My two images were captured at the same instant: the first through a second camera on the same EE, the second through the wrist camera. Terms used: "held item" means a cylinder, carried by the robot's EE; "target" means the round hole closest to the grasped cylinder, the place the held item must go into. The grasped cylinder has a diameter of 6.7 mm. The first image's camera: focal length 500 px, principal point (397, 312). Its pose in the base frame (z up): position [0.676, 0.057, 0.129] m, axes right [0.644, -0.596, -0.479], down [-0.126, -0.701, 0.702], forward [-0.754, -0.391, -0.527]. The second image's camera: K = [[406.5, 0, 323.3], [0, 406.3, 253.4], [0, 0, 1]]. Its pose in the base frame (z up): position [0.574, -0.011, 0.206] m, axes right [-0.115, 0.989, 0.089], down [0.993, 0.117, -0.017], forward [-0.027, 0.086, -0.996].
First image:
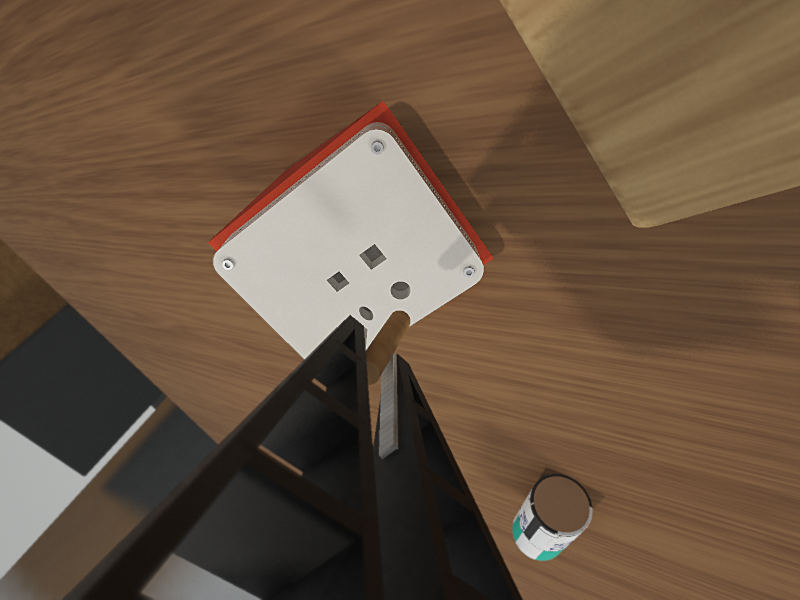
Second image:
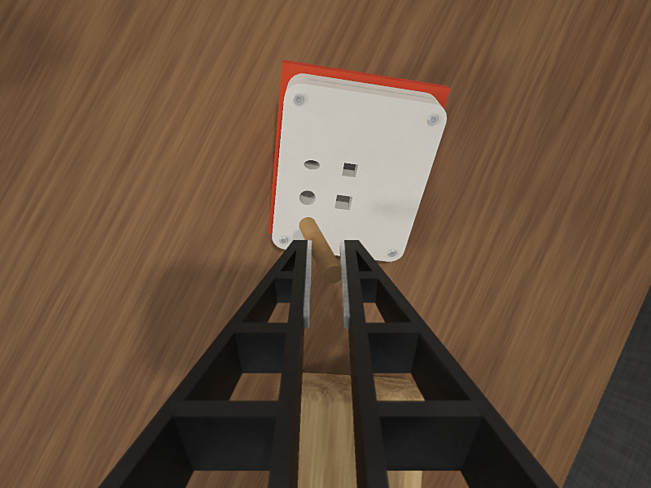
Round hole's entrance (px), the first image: (400, 290)
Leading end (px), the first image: (400, 320)
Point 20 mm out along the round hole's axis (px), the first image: (401, 318)
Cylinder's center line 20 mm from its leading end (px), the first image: (383, 346)
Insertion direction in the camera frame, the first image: [-0.01, -0.48, 0.88]
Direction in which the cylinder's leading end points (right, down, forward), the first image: [0.24, -0.35, 0.91]
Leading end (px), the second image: (307, 224)
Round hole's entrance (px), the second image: (307, 197)
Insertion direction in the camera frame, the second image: [0.00, -0.59, 0.81]
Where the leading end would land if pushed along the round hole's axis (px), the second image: (309, 197)
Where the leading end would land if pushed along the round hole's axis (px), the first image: (399, 289)

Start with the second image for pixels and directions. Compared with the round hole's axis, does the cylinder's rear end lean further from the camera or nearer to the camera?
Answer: Nearer

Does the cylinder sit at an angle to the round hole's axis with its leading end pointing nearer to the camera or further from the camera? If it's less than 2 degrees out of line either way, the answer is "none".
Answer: Further
